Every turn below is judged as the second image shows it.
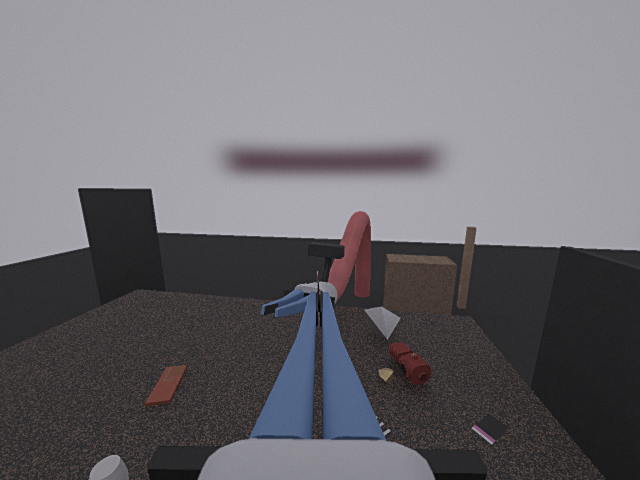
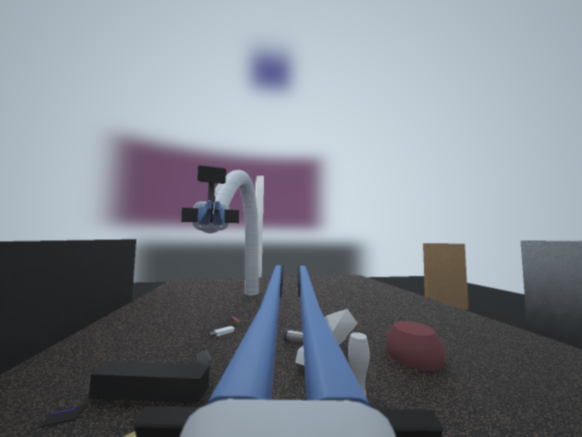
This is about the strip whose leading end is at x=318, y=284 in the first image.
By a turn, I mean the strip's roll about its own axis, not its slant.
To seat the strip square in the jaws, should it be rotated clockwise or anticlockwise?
Anticlockwise
